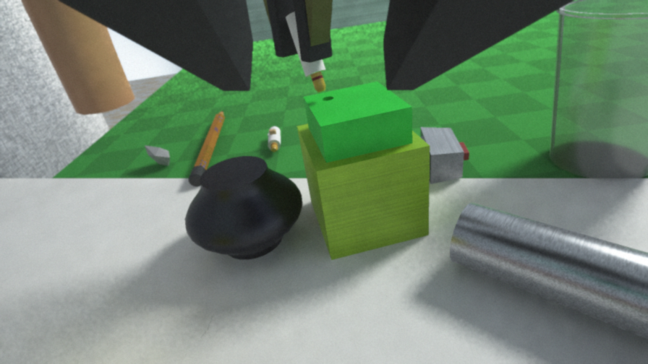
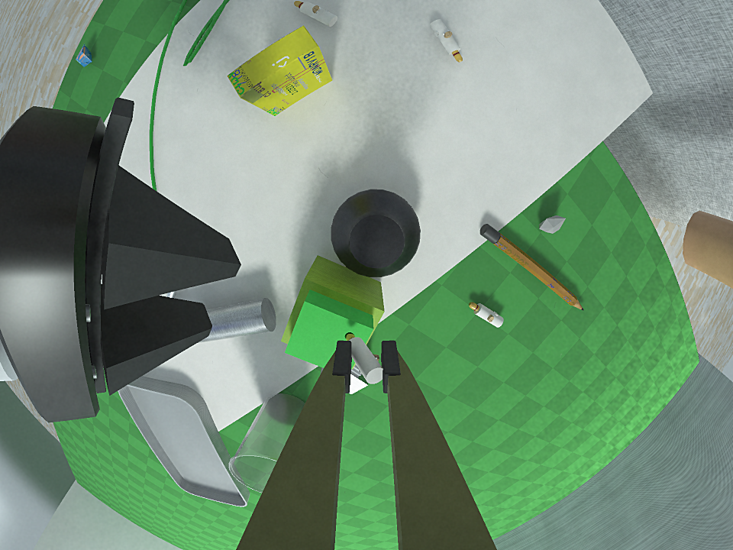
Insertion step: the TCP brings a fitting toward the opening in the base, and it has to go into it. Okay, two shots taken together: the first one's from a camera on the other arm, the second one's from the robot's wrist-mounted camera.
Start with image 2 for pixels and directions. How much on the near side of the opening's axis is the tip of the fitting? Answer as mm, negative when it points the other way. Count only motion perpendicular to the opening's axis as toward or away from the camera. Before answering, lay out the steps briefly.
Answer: Image 2: leading end at [349, 336], opening at [349, 336]
Image 1: leading end at [321, 91], opening at [327, 98]
Let g be the gap along the axis, d the offset away from image 2's camera, and s the offset to the right in image 2
s ≈ -0.3 mm
In image 2 it looks -0.1 mm out along the axis: 0.53 g + 0.85 d = -0.1
In image 1 it looks 3.5 mm out along the axis: 0.95 g + 0.15 d + 0.28 s = 3.5
Solving: g = 4.2 mm, d = -2.7 mm
Answer: 2.7
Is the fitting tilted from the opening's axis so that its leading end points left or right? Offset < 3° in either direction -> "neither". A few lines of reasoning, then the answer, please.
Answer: Leading end at [349, 336]
30 mm back along its center line: [371, 369]
If it were straight, that would be at [345, 370]
The difference has a component of 25.3 px right
At about 2.16 px/mm, that's 25.3 / 2.16 = 11.7 mm
Its tail end leans asin(11.7 / 30) = 23° that way, so its leading end points left
Answer: left
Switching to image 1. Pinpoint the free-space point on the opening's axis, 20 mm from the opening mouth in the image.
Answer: [321, 54]
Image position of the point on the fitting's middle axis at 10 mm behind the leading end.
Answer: [314, 70]
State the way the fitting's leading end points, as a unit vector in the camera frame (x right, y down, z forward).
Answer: [0.33, 0.93, 0.16]
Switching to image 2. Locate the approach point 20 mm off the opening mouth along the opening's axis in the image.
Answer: [347, 357]
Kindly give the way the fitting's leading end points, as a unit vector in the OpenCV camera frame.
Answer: [-0.39, -0.36, 0.85]
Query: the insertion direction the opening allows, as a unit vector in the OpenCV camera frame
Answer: [0.00, -0.34, 0.94]
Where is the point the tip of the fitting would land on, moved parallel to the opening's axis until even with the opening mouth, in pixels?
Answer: [349, 332]
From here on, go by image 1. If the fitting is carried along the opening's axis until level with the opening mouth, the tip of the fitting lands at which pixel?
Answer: [323, 100]
